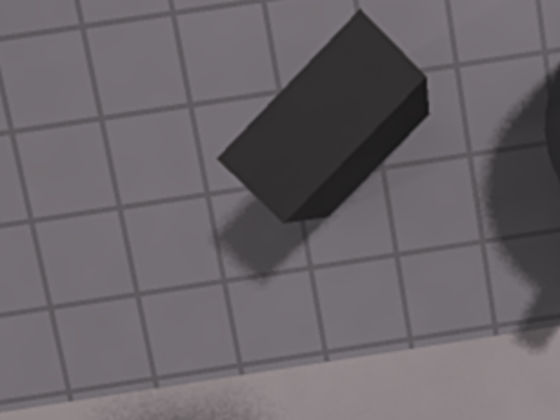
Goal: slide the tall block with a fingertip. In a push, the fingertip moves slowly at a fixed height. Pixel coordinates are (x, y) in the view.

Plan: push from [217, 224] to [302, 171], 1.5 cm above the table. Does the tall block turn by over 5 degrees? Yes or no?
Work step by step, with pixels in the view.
In the view, it goes mostly right.
The center of mass is at [341, 132]. Projected to the push's height, it's at [350, 139].
The push's line passes through the center of mass.
Pushing right, through the center of mass, slides it with almost no turn.
Answer: No
